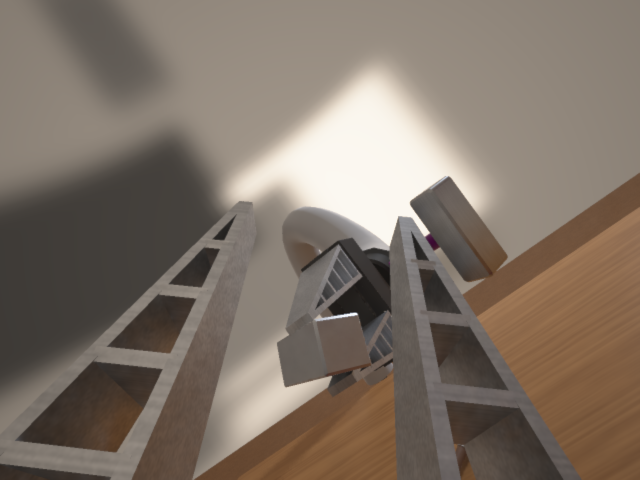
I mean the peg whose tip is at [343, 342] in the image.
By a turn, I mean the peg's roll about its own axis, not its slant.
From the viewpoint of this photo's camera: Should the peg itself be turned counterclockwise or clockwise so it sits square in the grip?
Counterclockwise
